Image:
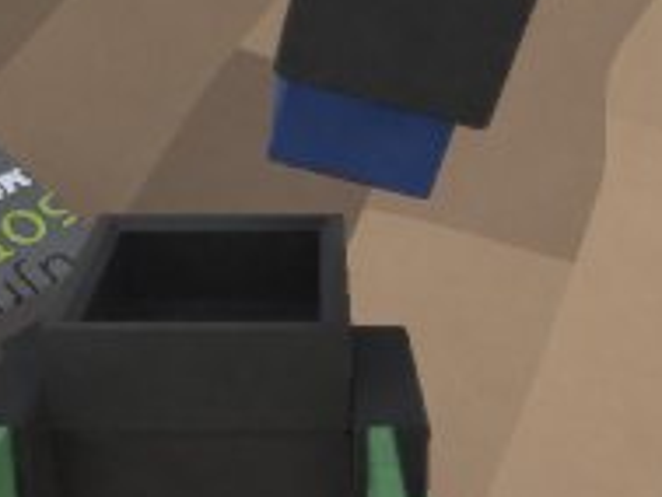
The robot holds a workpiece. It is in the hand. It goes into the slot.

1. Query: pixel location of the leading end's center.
[347, 136]

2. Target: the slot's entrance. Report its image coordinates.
[210, 263]

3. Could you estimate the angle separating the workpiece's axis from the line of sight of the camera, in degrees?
66

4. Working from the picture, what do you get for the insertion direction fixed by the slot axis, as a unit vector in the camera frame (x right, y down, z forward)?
[0.00, 0.91, 0.42]

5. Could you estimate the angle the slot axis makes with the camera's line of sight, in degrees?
70

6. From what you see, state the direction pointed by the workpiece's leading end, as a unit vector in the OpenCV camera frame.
[-0.26, 0.79, 0.56]

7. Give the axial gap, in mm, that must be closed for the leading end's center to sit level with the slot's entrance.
14 mm

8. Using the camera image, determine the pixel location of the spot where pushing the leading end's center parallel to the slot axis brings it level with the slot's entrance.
[346, 241]

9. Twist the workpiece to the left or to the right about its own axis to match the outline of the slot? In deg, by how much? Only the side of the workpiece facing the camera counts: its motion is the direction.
0°

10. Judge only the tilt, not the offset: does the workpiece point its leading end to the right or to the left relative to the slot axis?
left

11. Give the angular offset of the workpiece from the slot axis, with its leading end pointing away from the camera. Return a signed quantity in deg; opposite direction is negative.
11

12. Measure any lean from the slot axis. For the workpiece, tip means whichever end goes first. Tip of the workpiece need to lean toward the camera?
Yes

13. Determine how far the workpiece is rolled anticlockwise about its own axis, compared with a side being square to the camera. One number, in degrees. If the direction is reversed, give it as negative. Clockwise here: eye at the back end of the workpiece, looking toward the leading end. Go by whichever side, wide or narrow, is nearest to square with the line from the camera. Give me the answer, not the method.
7

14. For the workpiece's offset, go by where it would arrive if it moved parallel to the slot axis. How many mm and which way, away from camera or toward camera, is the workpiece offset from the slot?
7 mm away from the camera.

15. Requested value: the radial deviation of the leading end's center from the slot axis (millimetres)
19

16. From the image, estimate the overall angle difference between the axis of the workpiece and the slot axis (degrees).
18
